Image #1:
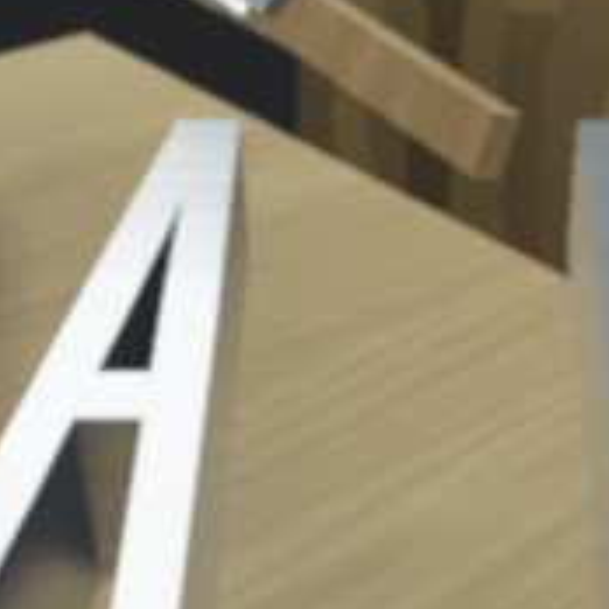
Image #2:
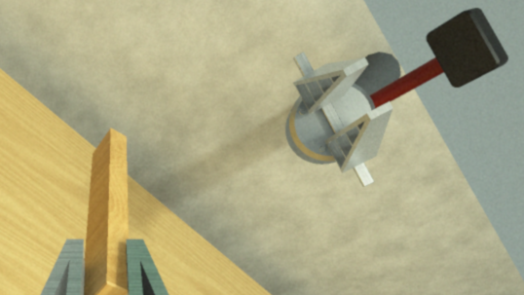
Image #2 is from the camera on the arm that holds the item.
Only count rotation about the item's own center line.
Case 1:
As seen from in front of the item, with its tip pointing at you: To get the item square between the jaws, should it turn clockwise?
Yes
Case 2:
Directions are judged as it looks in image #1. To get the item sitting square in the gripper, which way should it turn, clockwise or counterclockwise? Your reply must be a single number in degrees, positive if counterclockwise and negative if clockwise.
-32
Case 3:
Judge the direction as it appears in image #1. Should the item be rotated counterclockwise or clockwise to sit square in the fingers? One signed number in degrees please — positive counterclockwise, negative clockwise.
-32
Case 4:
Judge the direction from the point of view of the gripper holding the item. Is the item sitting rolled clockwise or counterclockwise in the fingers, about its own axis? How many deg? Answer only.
32° clockwise
